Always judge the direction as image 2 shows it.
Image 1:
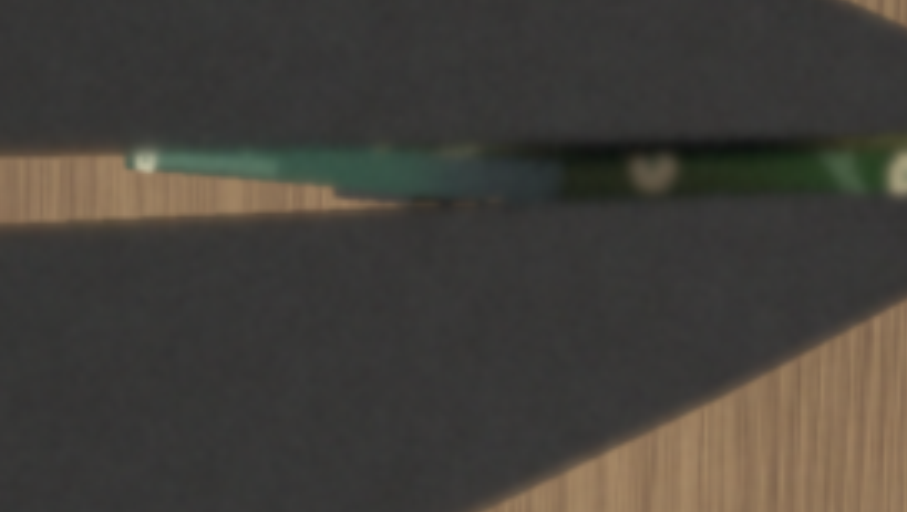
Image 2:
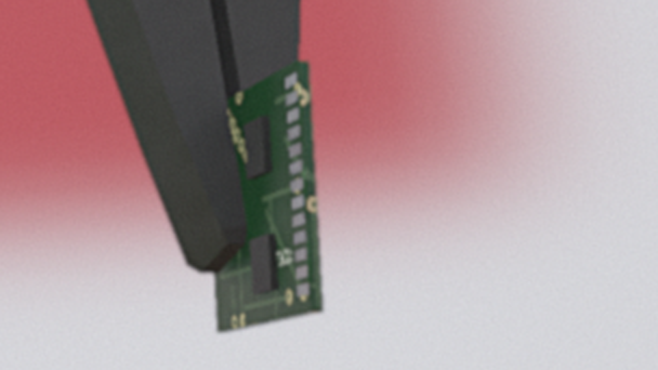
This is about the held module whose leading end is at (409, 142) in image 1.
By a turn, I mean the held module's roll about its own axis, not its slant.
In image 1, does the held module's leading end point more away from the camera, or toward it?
away
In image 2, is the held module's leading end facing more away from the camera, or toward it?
toward
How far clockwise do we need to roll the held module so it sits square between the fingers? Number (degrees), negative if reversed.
0
